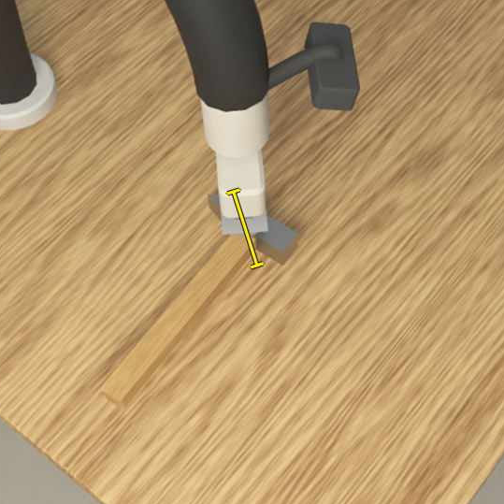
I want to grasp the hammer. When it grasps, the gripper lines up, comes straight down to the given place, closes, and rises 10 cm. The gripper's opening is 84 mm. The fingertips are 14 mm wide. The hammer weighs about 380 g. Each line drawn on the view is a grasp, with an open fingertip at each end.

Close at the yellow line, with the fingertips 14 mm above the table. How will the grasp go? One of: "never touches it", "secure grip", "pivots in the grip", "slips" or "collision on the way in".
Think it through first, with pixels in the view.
Open fingertips: [233, 191] and [257, 265]
Way in: clear.
The fingers overlap it by 10 mm from their tips.
They meet a corner or a slope.
That's too steep for friction to hold.
Answer: slips
